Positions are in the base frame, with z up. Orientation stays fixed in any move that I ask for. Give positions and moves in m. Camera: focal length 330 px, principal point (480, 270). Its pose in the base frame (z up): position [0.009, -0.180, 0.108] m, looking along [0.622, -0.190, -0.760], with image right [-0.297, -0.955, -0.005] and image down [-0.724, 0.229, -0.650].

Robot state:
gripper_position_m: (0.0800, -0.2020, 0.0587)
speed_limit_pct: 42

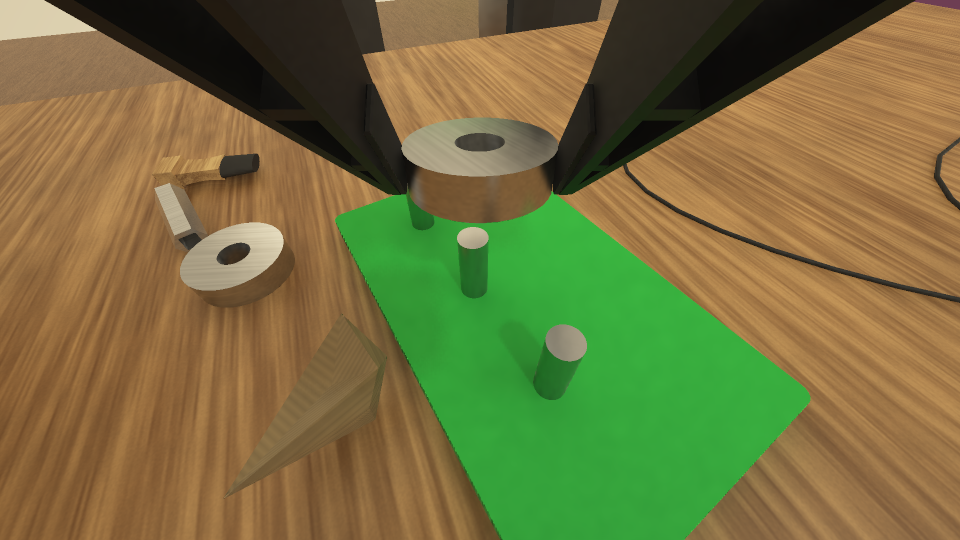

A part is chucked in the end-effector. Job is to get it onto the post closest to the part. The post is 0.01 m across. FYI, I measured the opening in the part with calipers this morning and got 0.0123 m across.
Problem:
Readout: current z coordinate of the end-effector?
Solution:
0.0587 m

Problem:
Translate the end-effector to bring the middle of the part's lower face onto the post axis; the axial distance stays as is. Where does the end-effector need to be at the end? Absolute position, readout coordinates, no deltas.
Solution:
(0.0823, -0.2001, 0.0587)

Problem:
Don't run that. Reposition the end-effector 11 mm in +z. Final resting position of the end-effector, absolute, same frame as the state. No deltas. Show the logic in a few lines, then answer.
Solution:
Now at (0.0800, -0.2020, 0.0587)
Move by (0.0000, 0.0000, 0.0110)
x: 0.0800 + 0.0000 = 0.0800
y: -0.2020 + 0.0000 = -0.2020
z: 0.0587 + 0.0110 = 0.0697
Final answer: (0.0800, -0.2020, 0.0697)
